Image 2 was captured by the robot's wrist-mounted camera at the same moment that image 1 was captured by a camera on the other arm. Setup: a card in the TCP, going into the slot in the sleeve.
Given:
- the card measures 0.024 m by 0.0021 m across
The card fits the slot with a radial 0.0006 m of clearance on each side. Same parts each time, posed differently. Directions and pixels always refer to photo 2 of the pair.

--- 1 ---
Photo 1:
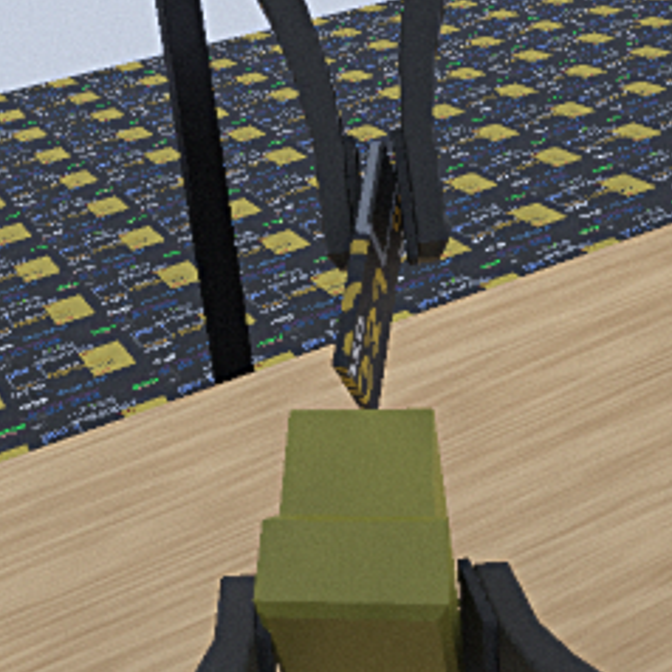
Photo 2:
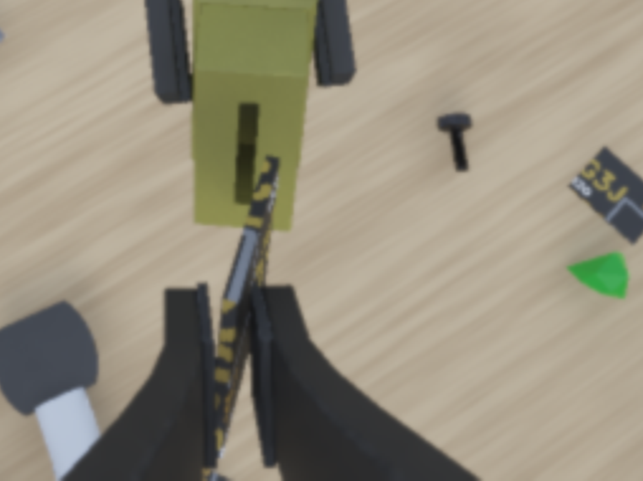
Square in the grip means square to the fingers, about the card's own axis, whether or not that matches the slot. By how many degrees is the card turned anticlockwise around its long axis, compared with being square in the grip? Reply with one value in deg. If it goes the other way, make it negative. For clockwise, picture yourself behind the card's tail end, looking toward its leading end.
-6

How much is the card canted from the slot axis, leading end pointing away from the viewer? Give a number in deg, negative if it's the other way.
19

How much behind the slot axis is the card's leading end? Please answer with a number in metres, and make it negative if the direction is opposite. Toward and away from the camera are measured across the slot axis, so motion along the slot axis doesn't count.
-0.002

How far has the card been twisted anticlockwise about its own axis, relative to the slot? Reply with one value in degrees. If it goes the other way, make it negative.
-1
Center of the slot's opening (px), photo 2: (246, 155)

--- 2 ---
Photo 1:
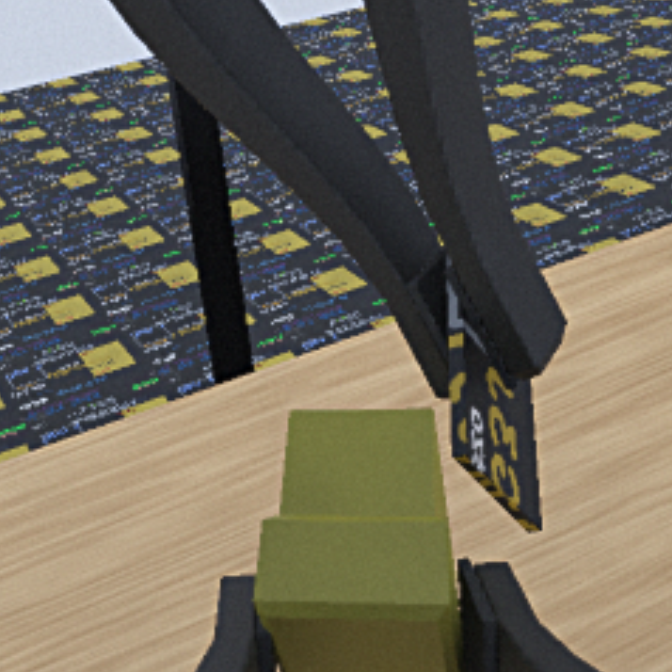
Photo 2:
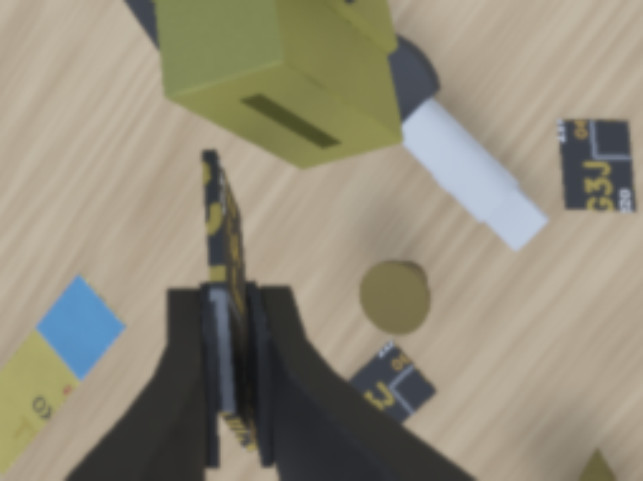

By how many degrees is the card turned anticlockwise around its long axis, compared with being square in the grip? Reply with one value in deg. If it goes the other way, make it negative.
10

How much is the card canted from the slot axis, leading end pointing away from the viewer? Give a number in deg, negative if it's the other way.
5

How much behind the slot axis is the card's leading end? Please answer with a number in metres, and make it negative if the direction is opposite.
0.012

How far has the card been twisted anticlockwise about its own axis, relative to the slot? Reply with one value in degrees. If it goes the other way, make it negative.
-21
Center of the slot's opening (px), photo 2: (293, 123)

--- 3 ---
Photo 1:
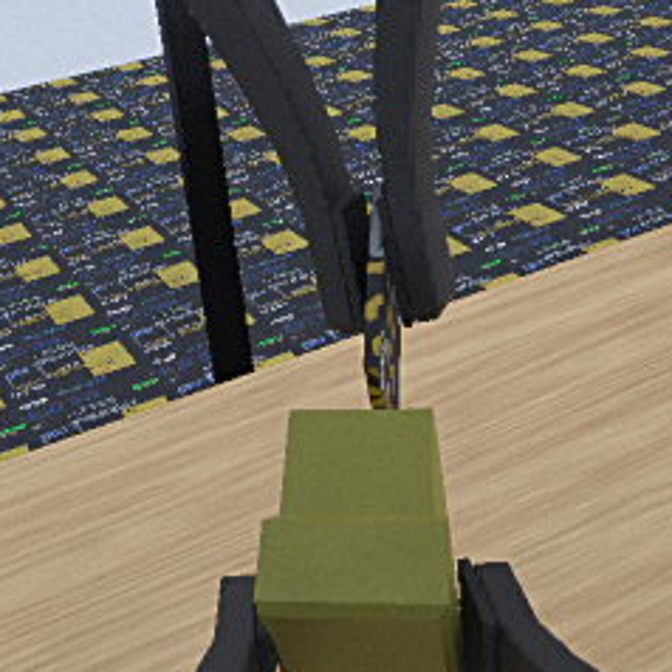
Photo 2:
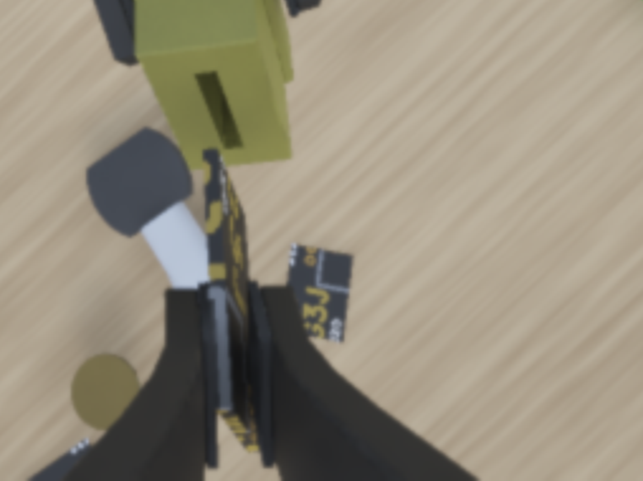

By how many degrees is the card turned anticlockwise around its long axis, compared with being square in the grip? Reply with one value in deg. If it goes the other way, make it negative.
11

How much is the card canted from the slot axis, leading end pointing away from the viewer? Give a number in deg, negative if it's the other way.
0

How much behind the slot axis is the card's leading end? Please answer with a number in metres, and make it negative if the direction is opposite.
0.000

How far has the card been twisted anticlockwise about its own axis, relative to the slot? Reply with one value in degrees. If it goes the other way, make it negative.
0
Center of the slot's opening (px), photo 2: (220, 112)

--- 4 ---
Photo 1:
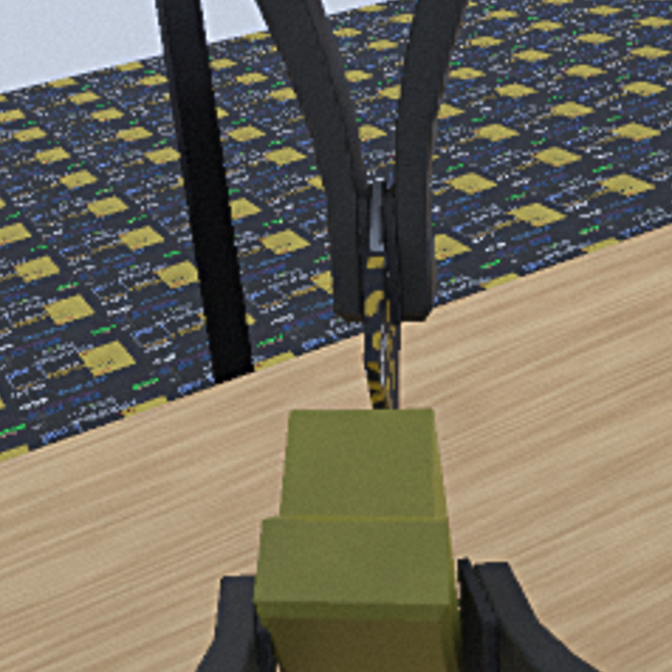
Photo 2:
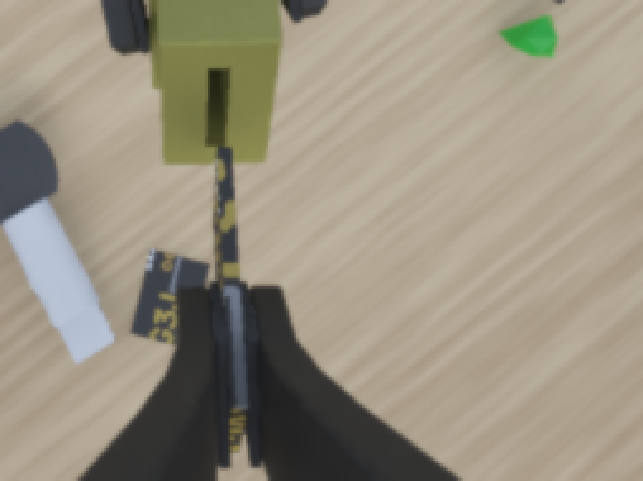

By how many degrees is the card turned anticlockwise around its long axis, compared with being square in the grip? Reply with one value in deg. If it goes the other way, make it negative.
0

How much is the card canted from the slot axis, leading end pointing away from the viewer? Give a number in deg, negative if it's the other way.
0

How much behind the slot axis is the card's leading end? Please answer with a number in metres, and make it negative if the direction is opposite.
0.000

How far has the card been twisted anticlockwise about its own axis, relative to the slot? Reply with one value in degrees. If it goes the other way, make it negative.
0
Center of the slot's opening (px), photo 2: (217, 109)

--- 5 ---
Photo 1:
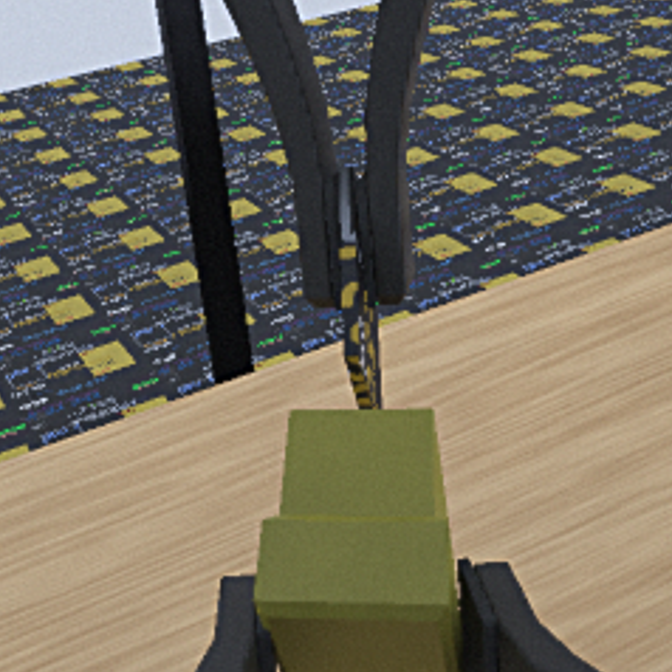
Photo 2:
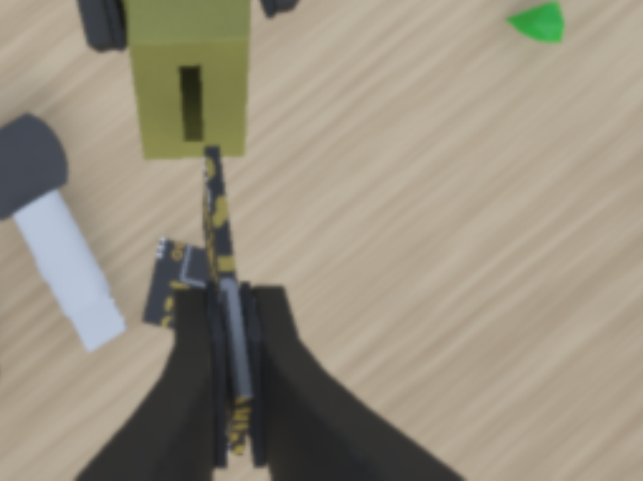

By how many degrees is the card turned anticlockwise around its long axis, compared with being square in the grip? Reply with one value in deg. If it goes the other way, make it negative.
0

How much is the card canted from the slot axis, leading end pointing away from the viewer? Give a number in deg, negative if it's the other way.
4

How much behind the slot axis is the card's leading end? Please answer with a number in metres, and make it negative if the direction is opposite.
-0.001

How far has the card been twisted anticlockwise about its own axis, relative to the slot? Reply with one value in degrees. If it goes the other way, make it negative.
-2
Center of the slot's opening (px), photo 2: (191, 105)
